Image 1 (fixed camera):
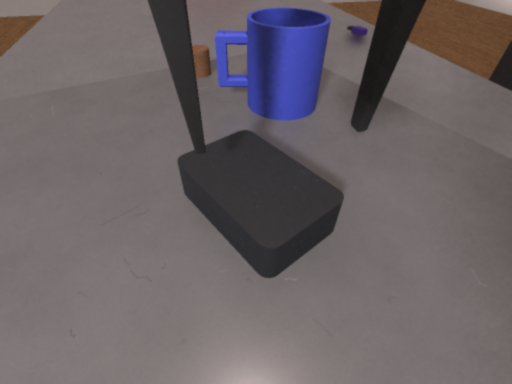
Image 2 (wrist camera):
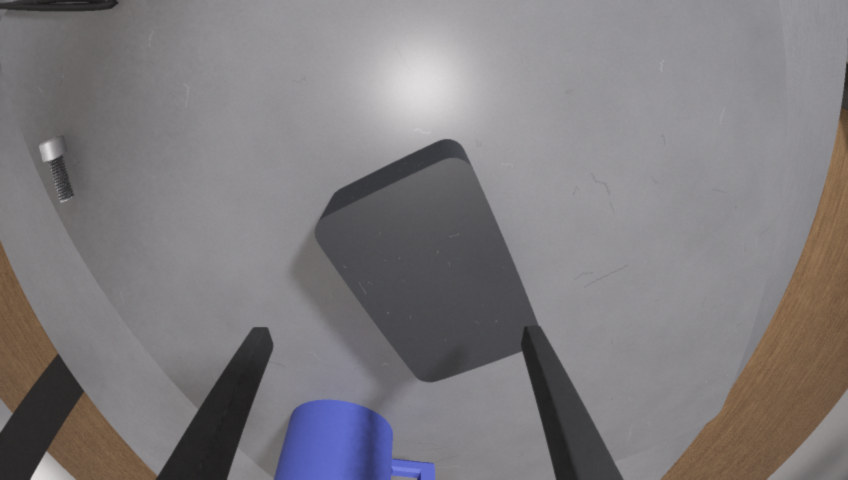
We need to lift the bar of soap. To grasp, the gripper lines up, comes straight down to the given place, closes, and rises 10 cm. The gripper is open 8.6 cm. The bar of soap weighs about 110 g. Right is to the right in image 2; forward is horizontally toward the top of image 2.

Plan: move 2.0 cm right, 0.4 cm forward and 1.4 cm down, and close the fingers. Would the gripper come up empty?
Yes.
